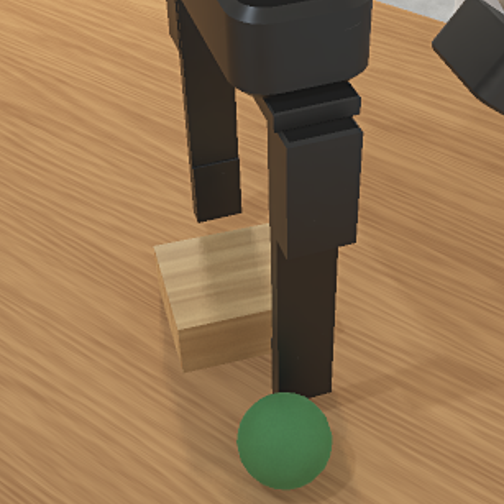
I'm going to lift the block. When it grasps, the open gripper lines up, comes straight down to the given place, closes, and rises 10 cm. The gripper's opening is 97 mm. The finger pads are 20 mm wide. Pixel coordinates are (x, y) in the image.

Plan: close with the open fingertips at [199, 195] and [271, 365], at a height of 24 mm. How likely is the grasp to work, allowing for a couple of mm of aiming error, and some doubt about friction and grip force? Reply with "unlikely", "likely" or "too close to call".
too close to call
